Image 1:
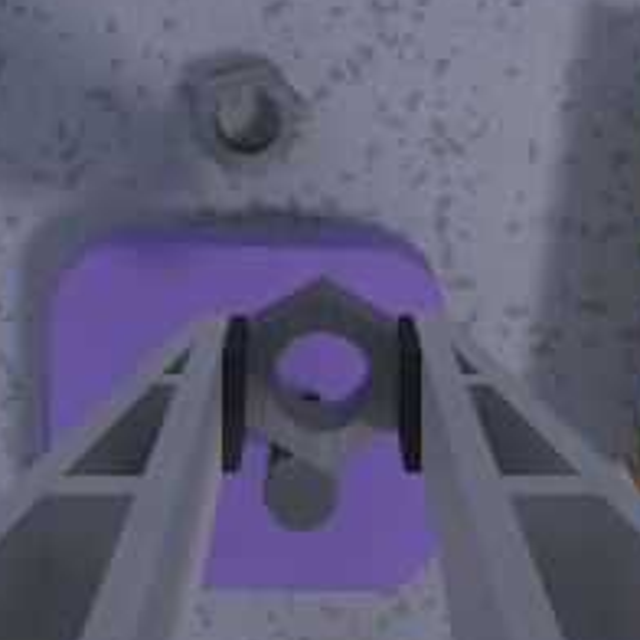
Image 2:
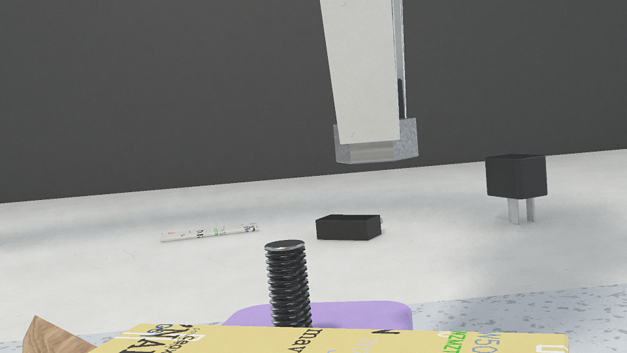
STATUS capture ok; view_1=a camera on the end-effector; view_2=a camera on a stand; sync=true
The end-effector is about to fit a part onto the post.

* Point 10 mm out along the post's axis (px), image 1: [299, 525]
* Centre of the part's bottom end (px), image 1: [321, 356]
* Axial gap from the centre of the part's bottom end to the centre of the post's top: 22.2 mm
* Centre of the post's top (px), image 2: [284, 243]
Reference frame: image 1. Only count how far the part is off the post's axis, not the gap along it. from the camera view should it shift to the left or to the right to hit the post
to the left
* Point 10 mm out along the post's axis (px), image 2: [281, 208]
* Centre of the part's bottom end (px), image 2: [376, 159]
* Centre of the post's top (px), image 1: [300, 495]
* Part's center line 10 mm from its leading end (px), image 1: [321, 382]
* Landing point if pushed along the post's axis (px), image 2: [383, 240]
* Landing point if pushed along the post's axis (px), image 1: [321, 310]
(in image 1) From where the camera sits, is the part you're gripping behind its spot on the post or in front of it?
In front
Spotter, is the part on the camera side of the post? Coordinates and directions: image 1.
Yes
